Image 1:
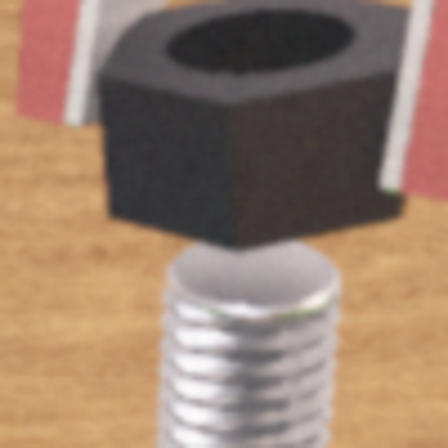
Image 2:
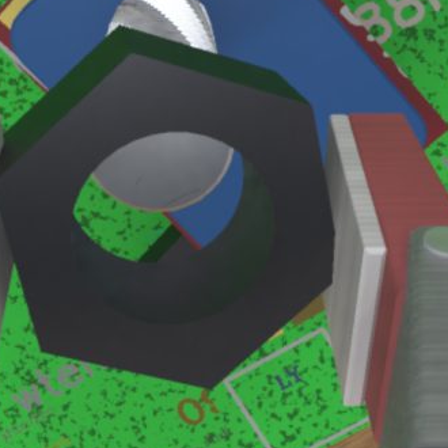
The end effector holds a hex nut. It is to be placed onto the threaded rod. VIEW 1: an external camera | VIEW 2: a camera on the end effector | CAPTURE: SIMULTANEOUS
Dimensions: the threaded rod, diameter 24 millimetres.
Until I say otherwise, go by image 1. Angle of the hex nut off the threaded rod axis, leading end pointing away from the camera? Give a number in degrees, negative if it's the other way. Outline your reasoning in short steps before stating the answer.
Leading end at (266, 186)
20 mm back along its center line: (259, 44)
If it were straight, that would be at (276, 46)
The difference has a component of 2.5 px away from the camera
At about 2.97 px/mm, that's 2.5 / 2.97 = 0.8 mm
Its back end leans asin(0.8 / 20) = 2° that way, so its leading end points towards the camera
Answer: -2

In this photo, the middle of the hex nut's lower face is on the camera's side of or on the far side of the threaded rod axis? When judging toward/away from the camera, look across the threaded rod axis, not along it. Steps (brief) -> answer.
Image 1: leading end at (266, 186), threaded rod at (253, 271)
Image 2: leading end at (156, 180), threaded rod at (157, 139)
Let g be the gap along the axis, d the offset away from image 1's camera, and s the offset to the right in image 1
s ≈ 1.1 mm
In image 1 it looks 11.3 mm out along the axis: 0.89 g + 0.45 d = 11.3
In image 2 it looks 5.6 mm out along the axis: 0.27 g + 0.89 d + 0.37 s = 5.6
Solving: g = 11.5 mm, d = 2.3 mm
Answer: far side

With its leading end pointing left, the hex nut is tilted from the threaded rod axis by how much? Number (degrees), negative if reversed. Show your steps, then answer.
Leading end at (266, 186)
20 mm back along its center line: (259, 44)
If it were straight, that would be at (276, 46)
The difference has a component of 16.7 px left
At about 7.83 px/mm, that's 16.7 / 7.83 = 2.1 mm
Its back end leans asin(2.1 / 20) = 6° that way, so its leading end points right
Answer: -6

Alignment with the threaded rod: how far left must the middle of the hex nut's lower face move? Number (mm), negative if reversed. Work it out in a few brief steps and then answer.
Leading end at (266, 186), threaded rod at (253, 271)
Gap along the axis ≈ 11.4 mm
Pushed straight on, it lands at (261, 263)
Its miss has a component of 7.9 px right
Scale that way ≈ 7.52 px/mm
Offset = 7.9 / 7.52 = 1.1 mm
Answer: 1.1
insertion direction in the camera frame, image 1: [0.05, 0.84, 0.54]
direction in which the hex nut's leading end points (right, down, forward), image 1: [0.14, 0.86, 0.48]
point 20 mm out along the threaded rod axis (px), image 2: (156, 180)
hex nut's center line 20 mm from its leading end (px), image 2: (173, 230)
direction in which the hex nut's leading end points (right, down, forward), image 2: [-0.14, -0.31, 0.94]
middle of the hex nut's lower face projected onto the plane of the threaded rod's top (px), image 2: (156, 157)
